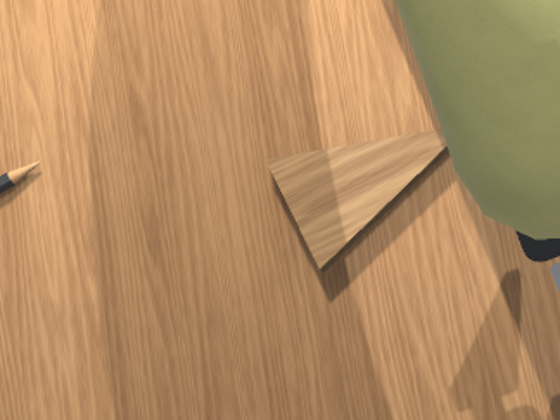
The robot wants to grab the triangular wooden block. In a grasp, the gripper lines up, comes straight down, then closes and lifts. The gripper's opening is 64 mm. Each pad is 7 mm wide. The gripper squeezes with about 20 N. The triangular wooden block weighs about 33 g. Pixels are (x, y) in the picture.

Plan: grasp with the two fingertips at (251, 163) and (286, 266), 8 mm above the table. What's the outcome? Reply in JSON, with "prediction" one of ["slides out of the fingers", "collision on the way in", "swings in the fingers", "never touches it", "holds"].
{"prediction": "never touches it"}
